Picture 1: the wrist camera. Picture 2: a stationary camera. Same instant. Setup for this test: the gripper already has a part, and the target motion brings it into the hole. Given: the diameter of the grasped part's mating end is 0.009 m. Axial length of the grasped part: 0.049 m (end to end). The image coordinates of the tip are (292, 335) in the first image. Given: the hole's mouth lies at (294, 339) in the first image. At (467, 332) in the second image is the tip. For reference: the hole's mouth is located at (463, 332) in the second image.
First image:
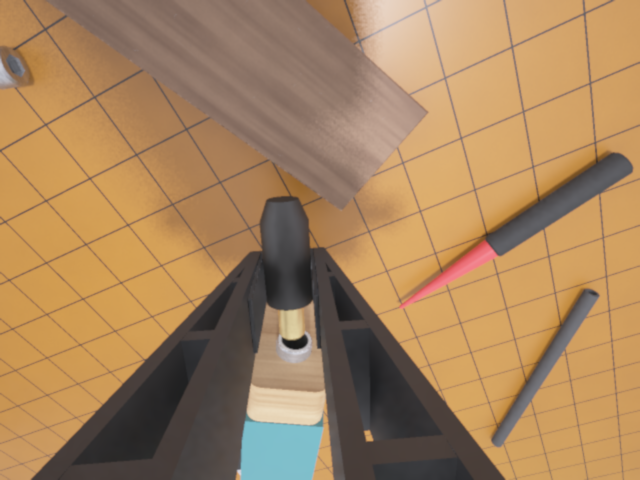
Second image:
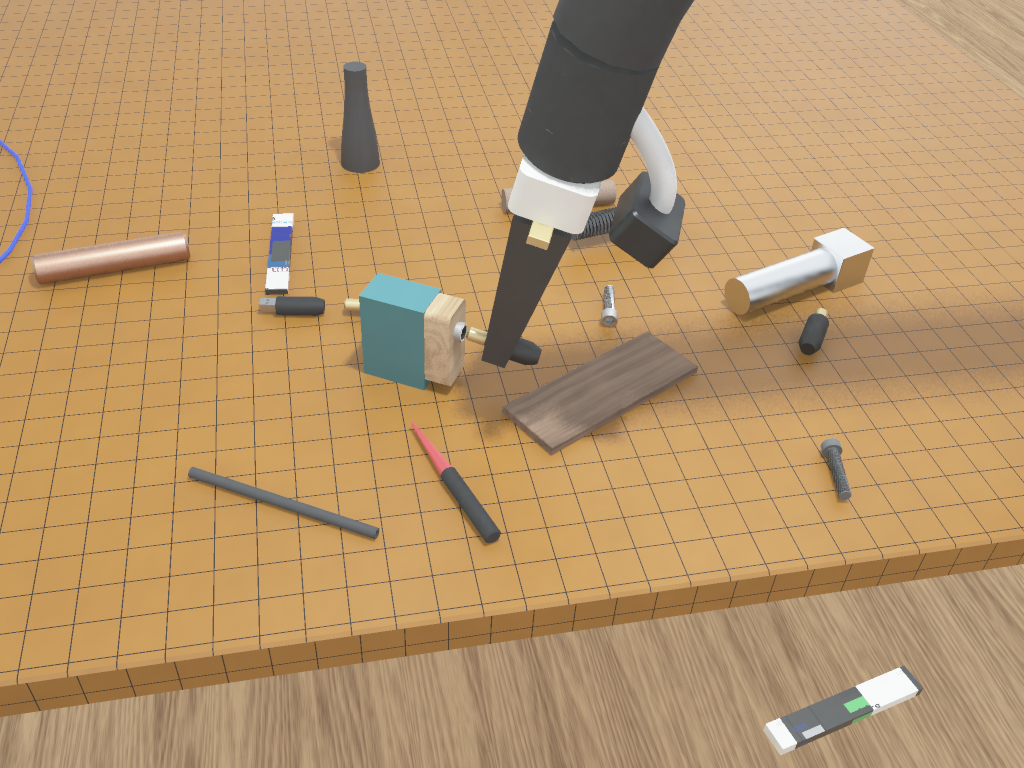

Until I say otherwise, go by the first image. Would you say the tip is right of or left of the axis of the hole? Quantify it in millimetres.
Left, 1.0 mm

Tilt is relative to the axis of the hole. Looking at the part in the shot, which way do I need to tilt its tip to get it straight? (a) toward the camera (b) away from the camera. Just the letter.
b

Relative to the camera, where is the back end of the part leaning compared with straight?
Away from the camera

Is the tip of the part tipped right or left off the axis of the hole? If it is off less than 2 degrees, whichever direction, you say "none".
Right

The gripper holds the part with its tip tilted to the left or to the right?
The tip is tilted to the right.

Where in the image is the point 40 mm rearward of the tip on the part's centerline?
(284, 227)

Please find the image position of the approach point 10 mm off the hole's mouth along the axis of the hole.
(297, 318)

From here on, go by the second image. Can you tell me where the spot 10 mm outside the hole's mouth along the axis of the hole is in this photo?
(478, 336)

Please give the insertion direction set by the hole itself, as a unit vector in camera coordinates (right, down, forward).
[-0.94, -0.26, 0.24]

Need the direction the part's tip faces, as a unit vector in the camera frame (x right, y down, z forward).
[-0.95, -0.32, -0.04]

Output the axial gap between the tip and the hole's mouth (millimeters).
2.0 mm

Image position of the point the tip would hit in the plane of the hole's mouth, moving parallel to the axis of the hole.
(464, 332)

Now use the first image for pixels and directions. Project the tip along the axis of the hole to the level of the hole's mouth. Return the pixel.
(292, 339)

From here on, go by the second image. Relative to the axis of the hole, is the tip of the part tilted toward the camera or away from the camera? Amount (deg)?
Toward, 16 degrees

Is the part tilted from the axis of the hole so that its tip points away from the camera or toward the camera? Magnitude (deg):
Toward, 16 degrees
